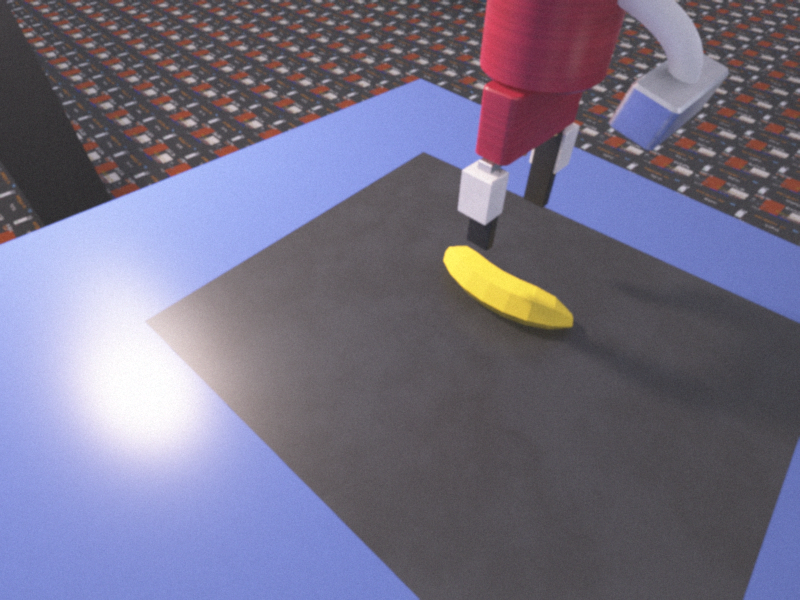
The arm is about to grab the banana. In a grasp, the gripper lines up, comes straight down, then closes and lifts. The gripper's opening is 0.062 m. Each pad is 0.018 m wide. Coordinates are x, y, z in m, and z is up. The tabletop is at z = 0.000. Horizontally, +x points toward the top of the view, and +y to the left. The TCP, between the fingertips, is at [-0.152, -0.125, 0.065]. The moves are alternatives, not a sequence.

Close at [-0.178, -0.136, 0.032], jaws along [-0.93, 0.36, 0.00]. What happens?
The fingers miss it, and close on air.

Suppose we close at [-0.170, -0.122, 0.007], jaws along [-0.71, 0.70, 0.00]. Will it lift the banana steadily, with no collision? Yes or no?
Yes

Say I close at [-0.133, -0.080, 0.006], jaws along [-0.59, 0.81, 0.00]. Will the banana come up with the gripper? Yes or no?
Yes
